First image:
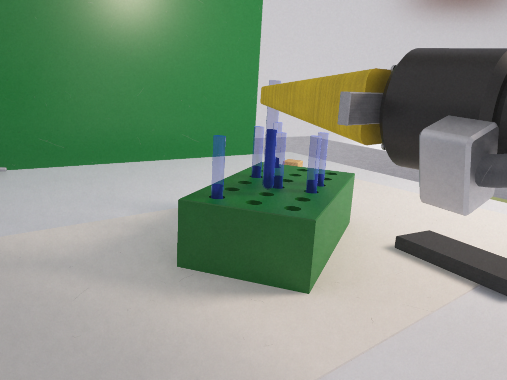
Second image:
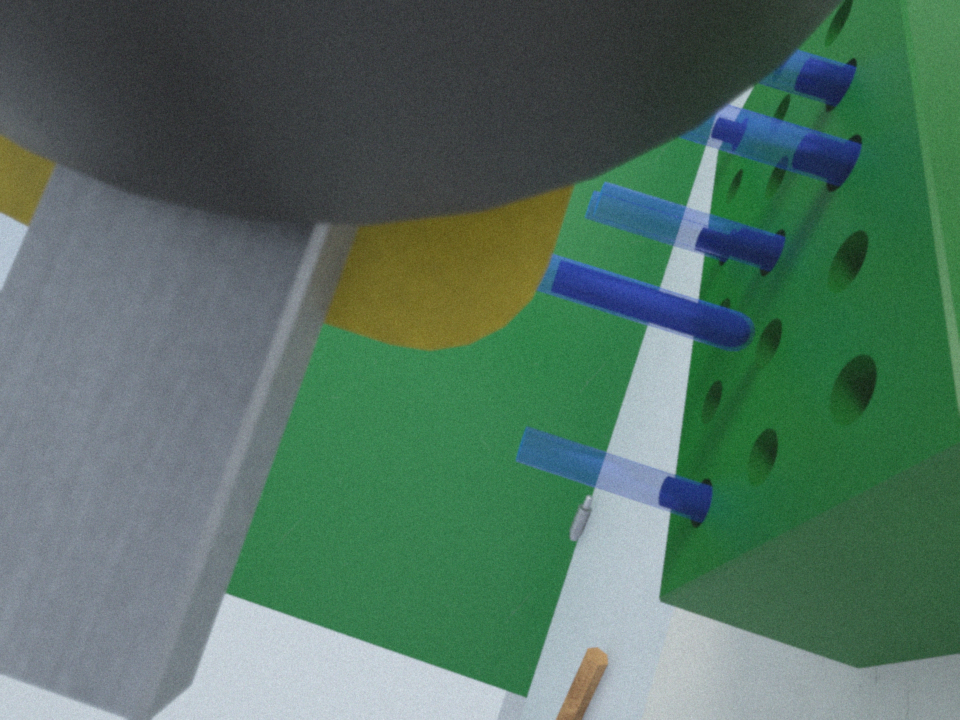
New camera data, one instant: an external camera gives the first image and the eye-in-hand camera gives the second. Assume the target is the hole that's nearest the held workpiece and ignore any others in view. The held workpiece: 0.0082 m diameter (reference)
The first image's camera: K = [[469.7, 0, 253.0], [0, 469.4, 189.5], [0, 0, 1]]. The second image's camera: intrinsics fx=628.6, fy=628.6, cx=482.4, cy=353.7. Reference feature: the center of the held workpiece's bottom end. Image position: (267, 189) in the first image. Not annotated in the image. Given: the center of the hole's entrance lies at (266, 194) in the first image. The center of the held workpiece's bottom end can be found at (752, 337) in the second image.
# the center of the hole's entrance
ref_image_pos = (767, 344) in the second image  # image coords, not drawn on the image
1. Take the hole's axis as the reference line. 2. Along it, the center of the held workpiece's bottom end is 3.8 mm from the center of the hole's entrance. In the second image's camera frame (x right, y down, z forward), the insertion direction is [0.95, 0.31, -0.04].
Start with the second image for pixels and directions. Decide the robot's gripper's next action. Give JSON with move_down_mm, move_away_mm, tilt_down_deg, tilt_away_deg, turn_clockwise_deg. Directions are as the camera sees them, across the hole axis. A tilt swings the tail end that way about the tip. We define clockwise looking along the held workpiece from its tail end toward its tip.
{"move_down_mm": 0.3, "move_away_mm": 0.9, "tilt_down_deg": 0, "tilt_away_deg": 0, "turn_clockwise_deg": 0}
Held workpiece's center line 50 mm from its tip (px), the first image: (272, 118)
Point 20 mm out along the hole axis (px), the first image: (268, 166)
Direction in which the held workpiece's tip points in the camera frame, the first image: [-0.06, 0.97, 0.24]
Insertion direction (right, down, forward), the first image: [-0.06, 0.97, 0.23]
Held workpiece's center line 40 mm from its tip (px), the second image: (567, 279)
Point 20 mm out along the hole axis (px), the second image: (675, 314)
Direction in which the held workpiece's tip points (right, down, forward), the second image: [0.95, 0.31, -0.04]
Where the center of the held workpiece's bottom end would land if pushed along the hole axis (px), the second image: (770, 343)
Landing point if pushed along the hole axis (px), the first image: (267, 194)
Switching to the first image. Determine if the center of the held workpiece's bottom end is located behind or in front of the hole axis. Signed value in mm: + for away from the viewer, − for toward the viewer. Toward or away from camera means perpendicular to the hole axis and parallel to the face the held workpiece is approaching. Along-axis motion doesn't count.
-0.6
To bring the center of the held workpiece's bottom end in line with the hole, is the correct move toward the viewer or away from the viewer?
Away
